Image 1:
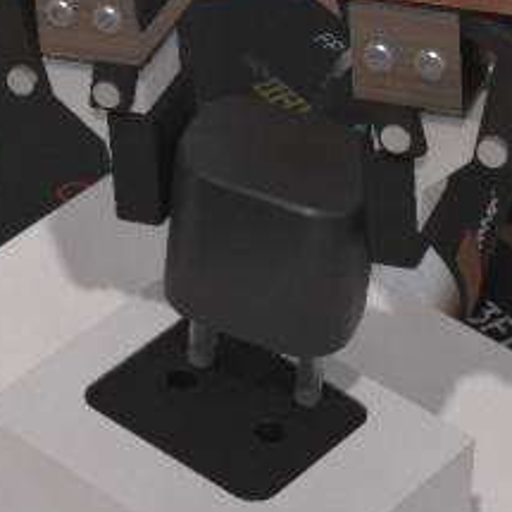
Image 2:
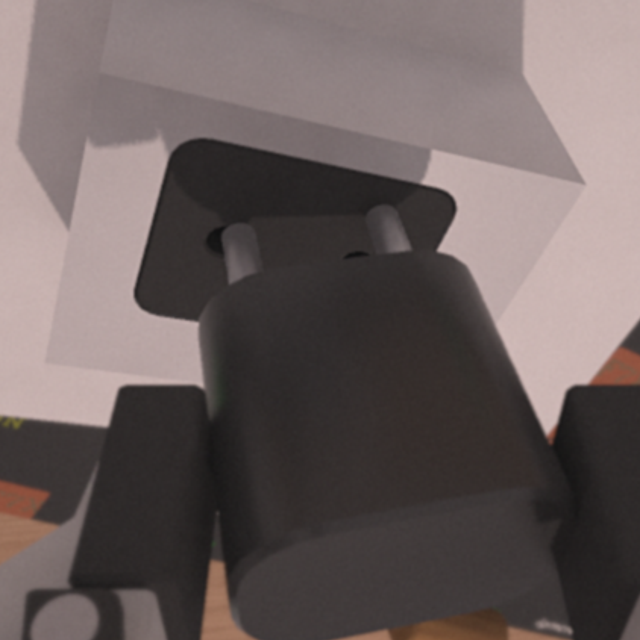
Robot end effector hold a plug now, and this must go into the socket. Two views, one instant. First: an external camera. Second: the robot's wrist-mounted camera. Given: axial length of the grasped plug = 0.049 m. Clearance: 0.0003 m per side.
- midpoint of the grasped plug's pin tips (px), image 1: (252, 379)
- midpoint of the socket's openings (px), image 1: (225, 403)
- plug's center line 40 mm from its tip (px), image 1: (276, 193)
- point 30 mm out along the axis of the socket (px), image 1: (230, 257)
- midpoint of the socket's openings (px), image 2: (292, 254)
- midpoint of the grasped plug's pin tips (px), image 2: (310, 223)
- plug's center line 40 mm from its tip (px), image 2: (384, 492)
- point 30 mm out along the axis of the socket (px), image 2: (314, 434)
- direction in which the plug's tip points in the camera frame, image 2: [-0.20, -0.67, 0.72]
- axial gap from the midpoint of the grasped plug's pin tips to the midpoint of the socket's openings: 1.1 mm
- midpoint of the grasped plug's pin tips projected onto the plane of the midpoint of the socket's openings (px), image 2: (309, 218)
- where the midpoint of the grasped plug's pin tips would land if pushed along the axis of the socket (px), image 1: (252, 384)

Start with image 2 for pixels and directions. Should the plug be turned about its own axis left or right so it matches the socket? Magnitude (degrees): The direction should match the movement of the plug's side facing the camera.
right, 19°

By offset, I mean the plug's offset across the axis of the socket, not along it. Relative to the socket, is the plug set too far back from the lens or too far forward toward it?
Too far forward toward the lens, 6.0 mm.

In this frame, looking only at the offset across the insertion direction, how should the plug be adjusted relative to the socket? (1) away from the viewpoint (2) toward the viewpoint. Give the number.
1

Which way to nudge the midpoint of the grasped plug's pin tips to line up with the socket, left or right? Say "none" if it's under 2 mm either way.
left

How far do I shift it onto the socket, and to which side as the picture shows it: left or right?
2.9 mm to the left

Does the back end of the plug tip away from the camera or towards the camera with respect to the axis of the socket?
away

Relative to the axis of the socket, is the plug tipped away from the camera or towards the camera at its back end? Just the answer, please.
away

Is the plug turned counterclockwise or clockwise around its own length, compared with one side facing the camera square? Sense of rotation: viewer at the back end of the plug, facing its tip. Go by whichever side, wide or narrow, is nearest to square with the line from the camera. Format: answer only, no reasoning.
clockwise

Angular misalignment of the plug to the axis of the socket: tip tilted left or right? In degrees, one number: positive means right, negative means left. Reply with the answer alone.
-5

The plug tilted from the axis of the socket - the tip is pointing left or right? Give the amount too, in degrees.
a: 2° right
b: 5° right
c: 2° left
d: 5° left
d

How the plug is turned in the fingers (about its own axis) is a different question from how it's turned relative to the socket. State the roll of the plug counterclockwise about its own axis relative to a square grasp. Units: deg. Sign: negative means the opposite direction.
0

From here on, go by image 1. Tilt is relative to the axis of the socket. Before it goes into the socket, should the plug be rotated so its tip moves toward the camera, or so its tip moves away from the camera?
It should be rotated so its tip moves toward the camera.

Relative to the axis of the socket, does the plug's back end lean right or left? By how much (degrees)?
right, 4°

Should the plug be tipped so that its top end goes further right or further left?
left

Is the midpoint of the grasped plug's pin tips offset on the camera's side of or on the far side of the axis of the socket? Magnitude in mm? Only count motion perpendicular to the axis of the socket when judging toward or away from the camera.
far side, 5.1 mm

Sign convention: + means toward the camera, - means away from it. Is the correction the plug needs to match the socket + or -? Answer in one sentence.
The correction is +.
